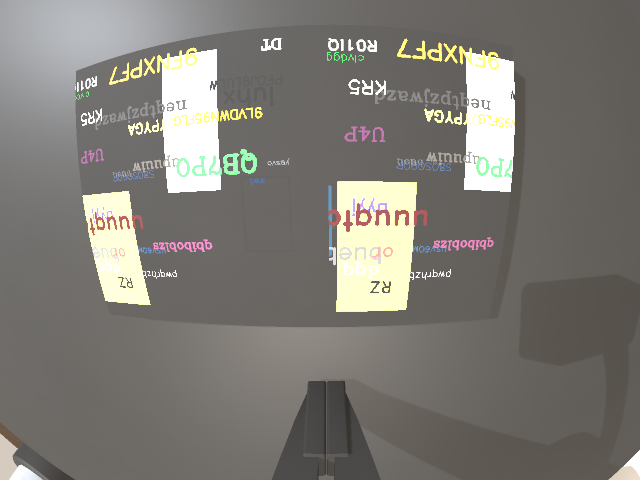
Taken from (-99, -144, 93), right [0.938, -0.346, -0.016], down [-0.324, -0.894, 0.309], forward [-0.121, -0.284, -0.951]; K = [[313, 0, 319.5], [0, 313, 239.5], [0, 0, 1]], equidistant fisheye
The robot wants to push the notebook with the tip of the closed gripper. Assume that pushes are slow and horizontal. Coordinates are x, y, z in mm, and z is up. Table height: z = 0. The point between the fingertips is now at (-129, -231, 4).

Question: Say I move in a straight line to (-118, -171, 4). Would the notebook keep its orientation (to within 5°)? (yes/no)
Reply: yes

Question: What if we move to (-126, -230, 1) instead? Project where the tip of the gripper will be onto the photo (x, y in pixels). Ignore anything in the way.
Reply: (334, 382)

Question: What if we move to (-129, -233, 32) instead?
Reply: (329, 453)

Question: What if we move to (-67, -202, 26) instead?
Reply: (501, 312)
